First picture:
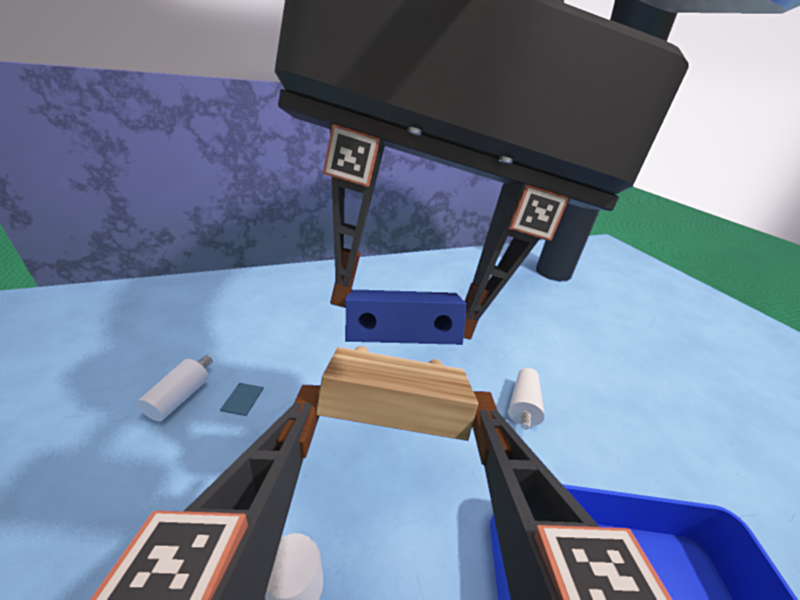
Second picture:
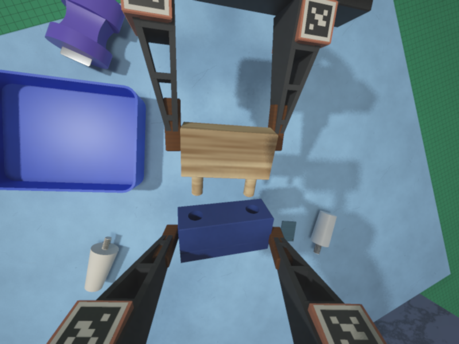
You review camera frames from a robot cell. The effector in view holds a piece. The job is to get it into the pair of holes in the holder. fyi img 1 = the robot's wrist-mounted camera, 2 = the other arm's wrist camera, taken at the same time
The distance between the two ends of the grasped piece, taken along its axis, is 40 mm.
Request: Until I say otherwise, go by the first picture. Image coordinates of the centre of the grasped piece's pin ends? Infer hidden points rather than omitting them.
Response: (398, 359)
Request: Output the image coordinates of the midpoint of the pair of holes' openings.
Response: (405, 322)
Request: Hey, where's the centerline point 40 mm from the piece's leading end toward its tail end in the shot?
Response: (396, 409)
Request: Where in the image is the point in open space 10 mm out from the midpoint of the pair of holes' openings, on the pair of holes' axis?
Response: (406, 329)
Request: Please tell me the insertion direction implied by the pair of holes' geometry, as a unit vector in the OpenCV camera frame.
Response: [-0.03, -0.21, 0.98]
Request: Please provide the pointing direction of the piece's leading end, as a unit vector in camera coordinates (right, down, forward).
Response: [0.01, -0.21, 0.98]
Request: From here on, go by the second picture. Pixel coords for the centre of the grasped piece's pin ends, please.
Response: (223, 194)
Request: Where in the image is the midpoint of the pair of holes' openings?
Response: (225, 212)
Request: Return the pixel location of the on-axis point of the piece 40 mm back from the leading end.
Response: (229, 128)
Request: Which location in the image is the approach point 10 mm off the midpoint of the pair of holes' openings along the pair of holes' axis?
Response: (226, 196)
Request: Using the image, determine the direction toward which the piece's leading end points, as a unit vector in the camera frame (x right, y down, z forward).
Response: [-0.09, 0.88, 0.46]
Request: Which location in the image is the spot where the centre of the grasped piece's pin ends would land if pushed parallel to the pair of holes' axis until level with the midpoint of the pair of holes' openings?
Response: (223, 195)
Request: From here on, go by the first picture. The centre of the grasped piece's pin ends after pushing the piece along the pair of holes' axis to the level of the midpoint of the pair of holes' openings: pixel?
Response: (398, 358)
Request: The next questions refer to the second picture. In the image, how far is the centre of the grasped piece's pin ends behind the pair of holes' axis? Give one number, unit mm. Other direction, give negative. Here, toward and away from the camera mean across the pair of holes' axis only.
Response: 16
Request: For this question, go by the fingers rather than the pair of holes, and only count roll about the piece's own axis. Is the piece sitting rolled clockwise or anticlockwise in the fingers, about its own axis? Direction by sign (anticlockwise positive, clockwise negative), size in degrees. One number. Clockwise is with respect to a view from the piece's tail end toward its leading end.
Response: -8
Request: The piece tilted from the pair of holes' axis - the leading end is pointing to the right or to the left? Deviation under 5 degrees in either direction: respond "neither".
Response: neither
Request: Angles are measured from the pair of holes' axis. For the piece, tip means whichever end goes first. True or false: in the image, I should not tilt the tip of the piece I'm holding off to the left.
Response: True
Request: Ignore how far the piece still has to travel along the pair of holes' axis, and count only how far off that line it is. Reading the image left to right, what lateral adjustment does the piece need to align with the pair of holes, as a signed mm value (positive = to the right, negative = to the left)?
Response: +2 mm
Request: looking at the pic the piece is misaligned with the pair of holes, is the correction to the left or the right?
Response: to the right
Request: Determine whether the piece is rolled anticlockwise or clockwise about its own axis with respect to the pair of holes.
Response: Clockwise
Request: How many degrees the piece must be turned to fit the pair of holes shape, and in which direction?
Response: 8° counterclockwise
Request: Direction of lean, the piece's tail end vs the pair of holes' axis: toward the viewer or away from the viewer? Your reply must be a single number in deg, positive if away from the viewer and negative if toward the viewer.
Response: 1
